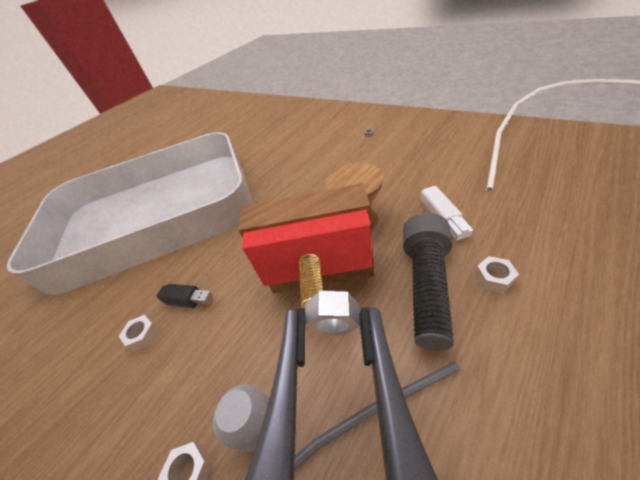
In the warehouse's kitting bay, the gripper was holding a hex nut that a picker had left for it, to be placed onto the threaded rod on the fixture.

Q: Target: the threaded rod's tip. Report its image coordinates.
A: (312, 305)
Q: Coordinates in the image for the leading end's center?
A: (332, 302)
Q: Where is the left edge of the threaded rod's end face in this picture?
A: (301, 306)
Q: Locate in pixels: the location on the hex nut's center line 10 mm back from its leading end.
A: (332, 325)
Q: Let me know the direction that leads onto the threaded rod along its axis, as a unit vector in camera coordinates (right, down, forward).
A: [-0.08, -0.72, 0.69]
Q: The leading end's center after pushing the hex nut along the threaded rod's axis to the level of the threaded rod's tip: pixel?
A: (329, 278)
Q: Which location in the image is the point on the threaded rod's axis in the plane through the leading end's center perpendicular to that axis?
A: (314, 327)
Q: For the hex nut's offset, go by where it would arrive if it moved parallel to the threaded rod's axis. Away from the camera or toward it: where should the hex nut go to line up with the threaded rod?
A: Away from it
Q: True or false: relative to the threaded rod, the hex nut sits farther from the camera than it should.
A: False
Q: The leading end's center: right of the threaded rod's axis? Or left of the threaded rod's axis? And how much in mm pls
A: Right, 9.0 mm
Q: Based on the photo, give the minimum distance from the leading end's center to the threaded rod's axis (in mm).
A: 22.8 mm
